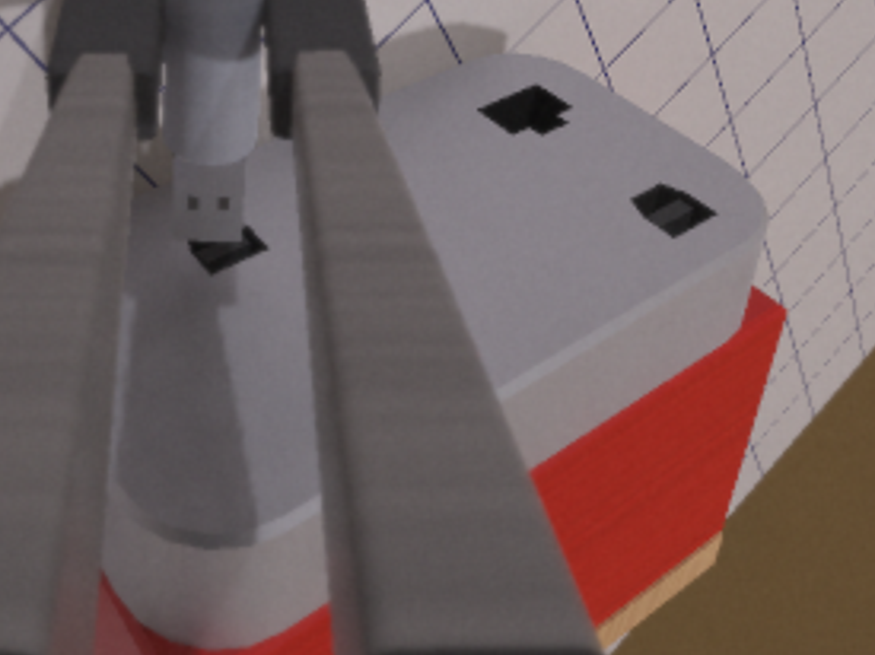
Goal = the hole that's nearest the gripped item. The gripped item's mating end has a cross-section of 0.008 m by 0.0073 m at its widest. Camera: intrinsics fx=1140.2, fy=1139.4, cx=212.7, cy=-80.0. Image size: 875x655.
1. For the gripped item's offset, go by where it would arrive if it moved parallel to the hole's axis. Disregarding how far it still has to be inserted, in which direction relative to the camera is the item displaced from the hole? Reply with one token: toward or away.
toward
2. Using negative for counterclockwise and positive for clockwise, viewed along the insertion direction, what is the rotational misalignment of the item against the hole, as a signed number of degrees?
+32°
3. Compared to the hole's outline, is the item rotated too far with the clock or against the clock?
with
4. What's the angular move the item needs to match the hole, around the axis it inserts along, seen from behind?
32 degrees counterclockwise
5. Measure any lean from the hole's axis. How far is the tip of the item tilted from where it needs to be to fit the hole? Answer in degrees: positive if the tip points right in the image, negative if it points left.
-2°
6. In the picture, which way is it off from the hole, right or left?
left
